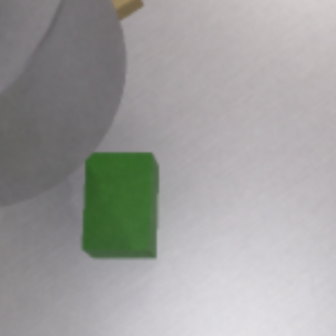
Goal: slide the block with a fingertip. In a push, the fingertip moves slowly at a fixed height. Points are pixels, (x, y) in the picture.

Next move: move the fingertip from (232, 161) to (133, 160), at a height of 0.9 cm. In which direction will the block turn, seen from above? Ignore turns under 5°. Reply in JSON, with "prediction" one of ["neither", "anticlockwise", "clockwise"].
{"prediction": "anticlockwise"}
